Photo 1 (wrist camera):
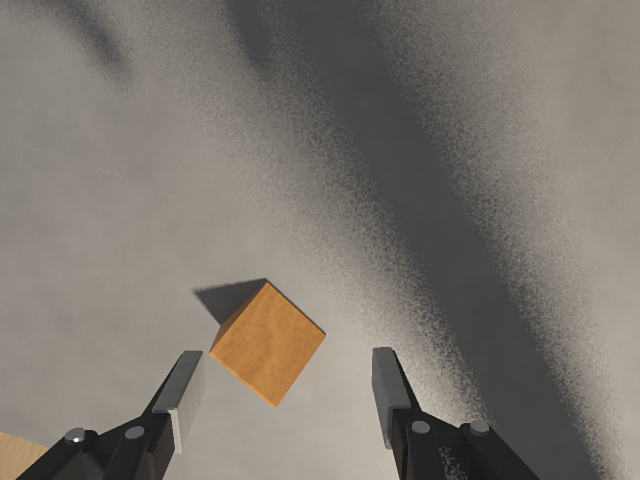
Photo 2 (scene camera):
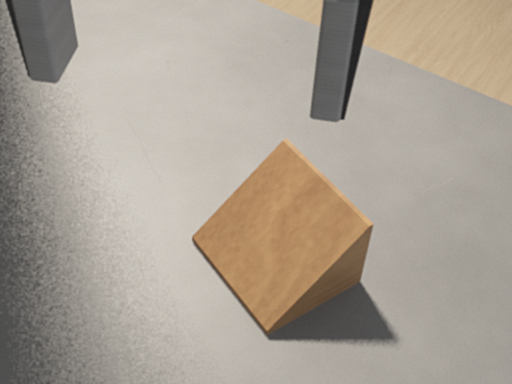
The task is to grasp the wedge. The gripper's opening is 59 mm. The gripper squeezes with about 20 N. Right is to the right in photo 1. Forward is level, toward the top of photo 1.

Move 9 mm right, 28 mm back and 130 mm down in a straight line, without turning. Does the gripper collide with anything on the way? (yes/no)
yes
